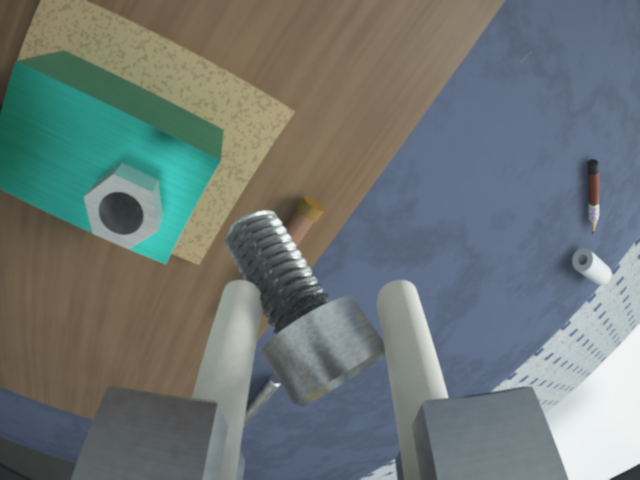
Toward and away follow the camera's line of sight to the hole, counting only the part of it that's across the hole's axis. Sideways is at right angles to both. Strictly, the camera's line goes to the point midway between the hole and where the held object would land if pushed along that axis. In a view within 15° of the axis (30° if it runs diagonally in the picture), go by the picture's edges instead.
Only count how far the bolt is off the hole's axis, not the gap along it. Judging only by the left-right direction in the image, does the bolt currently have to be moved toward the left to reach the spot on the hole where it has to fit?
Yes

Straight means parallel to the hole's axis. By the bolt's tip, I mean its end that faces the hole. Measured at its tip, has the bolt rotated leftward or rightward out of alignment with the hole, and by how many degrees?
Leftward, 29°

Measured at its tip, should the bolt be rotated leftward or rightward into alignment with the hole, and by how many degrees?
Rightward, 29°

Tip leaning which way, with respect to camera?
Toward the camera.

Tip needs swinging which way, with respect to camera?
Away from the camera.

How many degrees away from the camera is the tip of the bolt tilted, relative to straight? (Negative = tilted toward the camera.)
-16°

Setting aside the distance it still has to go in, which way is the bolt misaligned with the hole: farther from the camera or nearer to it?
Nearer

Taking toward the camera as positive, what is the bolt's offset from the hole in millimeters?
20.1 mm
